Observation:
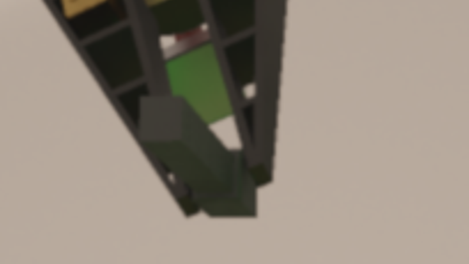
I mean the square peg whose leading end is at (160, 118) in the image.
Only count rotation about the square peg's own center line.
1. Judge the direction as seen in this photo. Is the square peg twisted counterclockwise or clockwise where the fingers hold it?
Clockwise
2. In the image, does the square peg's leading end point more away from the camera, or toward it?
Toward
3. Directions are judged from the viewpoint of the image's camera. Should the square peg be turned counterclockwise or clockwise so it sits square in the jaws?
Counterclockwise
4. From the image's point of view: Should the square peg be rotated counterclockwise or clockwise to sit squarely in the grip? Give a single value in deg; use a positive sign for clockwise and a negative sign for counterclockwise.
-22
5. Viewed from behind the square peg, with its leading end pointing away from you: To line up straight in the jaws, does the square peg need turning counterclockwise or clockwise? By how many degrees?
22° clockwise
